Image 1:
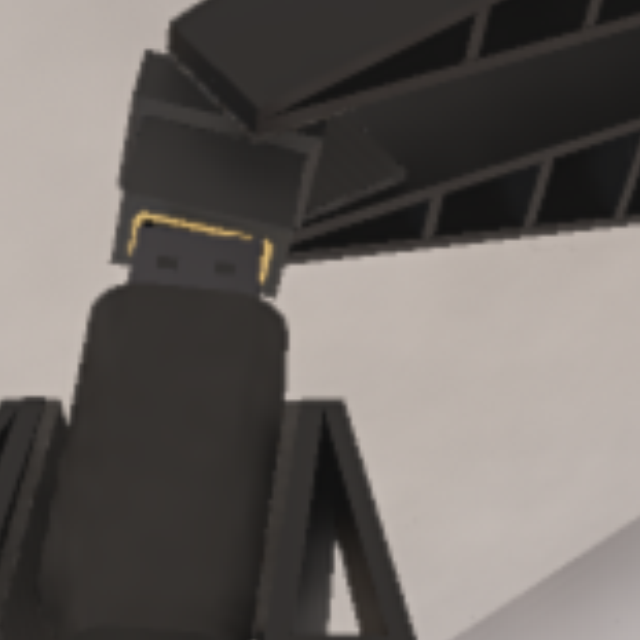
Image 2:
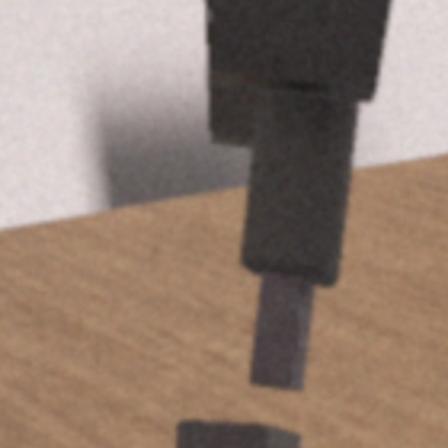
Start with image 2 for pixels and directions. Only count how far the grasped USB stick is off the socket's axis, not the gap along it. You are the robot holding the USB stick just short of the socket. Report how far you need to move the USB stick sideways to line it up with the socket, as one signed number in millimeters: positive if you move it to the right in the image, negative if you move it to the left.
-3.3 mm

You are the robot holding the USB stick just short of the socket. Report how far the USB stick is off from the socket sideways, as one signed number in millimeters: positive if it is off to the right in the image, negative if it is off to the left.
+3.3 mm

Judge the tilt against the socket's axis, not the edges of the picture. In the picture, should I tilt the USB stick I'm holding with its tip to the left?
No

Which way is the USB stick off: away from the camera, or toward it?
toward

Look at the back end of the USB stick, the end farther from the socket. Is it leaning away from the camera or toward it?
Toward it

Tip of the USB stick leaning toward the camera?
No

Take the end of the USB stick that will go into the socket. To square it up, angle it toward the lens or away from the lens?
Toward the lens
